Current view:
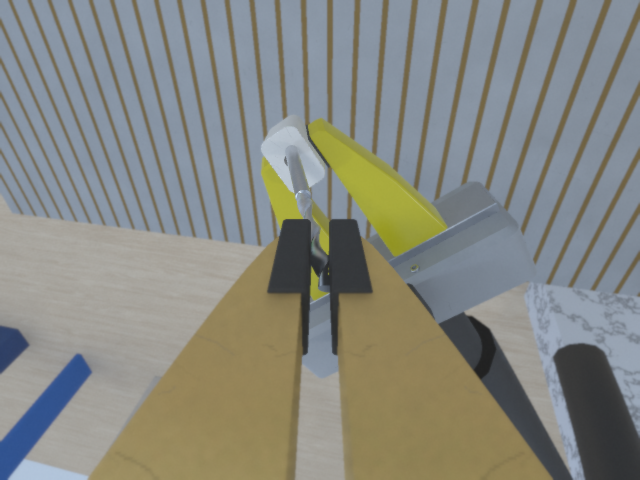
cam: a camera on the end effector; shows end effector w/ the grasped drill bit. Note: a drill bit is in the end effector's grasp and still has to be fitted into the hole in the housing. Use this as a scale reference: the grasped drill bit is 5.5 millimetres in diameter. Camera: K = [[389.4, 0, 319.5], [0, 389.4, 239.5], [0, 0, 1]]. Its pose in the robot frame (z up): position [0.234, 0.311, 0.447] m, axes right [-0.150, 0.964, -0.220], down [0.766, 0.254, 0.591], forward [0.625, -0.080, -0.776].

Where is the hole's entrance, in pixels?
(291, 160)
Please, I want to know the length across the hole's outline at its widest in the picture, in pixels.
14
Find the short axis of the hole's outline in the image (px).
14
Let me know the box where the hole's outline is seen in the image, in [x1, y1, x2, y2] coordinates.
[284, 153, 298, 167]
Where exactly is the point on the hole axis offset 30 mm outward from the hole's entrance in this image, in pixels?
(285, 184)
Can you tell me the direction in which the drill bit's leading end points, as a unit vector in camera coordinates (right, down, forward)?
[-0.17, -0.63, 0.76]
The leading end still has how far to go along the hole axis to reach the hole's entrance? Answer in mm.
1 mm
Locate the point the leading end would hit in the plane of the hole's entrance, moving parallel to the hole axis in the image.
(291, 149)
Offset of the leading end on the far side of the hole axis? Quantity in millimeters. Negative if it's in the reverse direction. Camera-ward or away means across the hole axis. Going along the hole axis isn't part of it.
-4
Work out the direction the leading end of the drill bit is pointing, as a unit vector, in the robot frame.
[0.02, -0.39, -0.92]
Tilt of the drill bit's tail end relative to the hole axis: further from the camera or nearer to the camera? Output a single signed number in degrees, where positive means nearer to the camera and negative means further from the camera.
-9
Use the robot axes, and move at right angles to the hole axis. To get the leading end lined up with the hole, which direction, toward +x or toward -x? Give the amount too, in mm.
4 mm +x
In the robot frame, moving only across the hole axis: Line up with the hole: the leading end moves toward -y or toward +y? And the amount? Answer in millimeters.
0 mm
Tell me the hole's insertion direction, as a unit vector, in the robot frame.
[0.20, -0.19, -0.96]
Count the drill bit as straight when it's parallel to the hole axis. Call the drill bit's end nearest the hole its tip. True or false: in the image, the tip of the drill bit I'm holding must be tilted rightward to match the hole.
True
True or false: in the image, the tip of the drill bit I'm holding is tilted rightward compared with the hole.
False
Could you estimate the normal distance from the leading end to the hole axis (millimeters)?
4
